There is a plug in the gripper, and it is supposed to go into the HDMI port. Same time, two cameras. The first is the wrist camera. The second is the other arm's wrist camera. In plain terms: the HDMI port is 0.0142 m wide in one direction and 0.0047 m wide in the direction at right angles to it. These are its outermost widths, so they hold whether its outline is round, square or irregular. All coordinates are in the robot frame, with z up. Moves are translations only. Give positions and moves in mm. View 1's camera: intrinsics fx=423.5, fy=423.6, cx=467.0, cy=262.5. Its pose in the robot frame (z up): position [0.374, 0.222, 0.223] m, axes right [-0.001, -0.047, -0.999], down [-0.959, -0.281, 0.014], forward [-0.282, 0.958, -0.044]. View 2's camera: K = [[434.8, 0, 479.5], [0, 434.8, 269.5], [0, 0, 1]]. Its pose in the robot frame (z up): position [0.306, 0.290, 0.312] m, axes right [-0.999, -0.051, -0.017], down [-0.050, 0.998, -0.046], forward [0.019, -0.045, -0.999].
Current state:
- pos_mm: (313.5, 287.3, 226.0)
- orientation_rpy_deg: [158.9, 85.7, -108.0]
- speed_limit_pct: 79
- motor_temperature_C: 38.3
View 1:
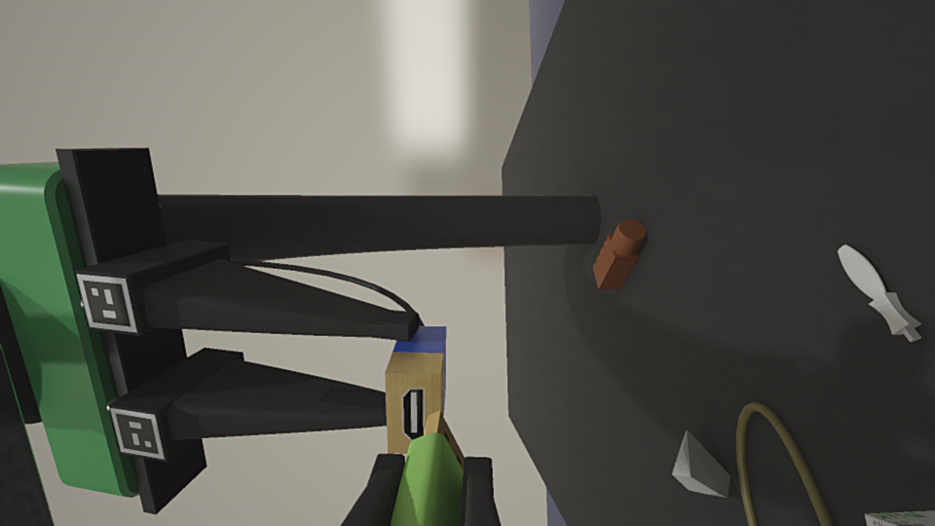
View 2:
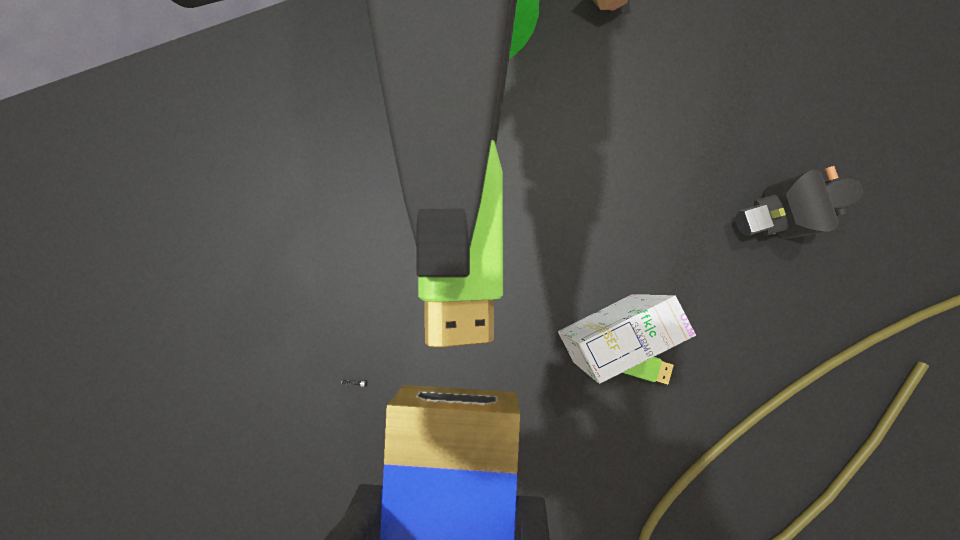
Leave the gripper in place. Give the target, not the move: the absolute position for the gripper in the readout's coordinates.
(313.5, 287.3, 226.0)
